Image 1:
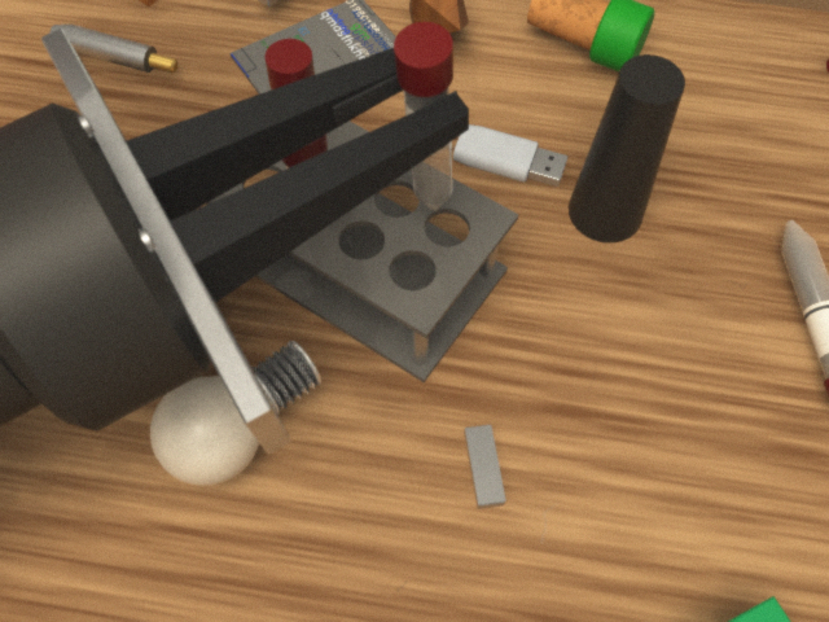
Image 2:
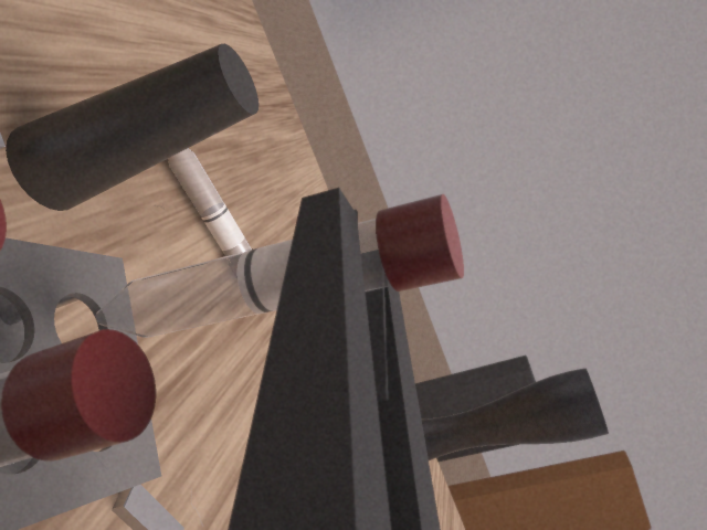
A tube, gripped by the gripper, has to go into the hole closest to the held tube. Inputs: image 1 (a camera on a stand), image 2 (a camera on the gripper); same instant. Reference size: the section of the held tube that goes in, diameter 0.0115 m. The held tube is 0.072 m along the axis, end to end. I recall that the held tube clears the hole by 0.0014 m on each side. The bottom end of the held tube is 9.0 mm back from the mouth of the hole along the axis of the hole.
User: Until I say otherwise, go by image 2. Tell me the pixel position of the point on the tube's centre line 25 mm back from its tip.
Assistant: (206, 293)
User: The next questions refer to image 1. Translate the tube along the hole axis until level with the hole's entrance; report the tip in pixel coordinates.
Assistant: (433, 223)
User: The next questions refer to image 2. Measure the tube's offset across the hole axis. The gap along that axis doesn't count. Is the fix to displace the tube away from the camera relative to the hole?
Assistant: Yes
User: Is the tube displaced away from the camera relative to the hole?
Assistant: No
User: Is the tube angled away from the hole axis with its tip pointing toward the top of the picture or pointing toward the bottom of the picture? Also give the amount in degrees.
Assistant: 5° up
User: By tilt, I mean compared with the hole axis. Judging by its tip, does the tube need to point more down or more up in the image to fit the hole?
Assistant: down
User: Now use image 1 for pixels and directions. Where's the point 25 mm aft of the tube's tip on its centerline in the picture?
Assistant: (431, 159)
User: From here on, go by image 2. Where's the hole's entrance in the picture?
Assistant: (82, 325)
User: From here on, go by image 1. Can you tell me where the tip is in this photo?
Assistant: (434, 206)
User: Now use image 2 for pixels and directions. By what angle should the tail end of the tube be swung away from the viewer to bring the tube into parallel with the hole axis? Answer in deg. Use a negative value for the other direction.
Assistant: 3
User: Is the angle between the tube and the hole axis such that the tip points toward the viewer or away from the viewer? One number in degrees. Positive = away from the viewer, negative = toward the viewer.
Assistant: 3
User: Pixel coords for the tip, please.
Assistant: (101, 317)
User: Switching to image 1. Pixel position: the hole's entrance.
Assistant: (447, 227)
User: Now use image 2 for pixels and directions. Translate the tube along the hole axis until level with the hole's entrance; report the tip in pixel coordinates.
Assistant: (66, 330)
